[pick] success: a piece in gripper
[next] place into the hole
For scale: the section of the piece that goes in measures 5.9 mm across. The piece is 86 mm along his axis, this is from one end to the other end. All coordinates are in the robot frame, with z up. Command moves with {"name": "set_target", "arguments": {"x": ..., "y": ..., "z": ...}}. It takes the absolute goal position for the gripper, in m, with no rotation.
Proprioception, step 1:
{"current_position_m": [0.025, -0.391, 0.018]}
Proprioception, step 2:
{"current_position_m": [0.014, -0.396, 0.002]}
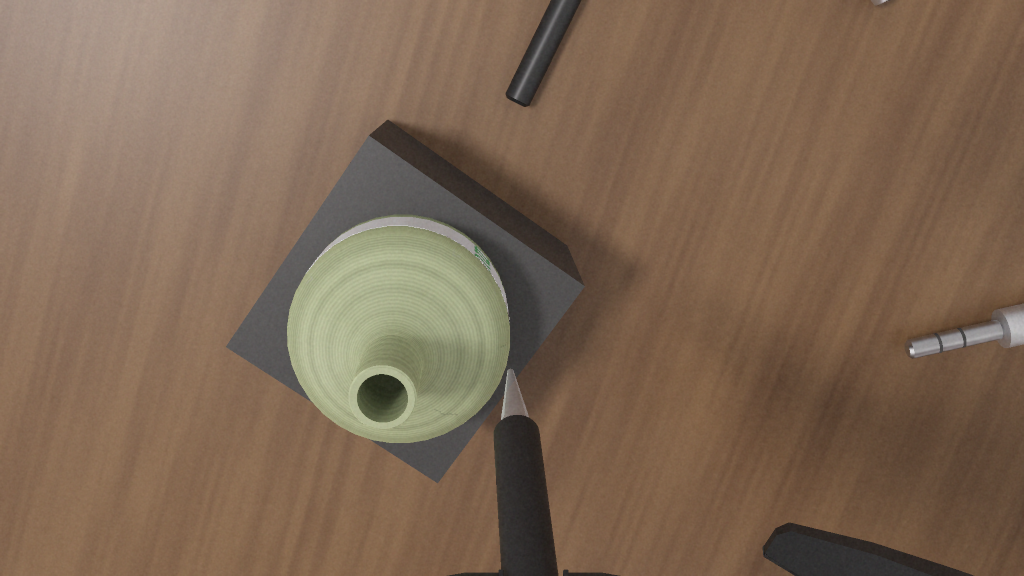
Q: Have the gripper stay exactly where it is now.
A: {"name": "set_target", "arguments": {"x": 0.014, "y": -0.396, "z": 0.002}}
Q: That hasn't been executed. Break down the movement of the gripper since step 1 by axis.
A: [-0.011, -0.005, -0.016]
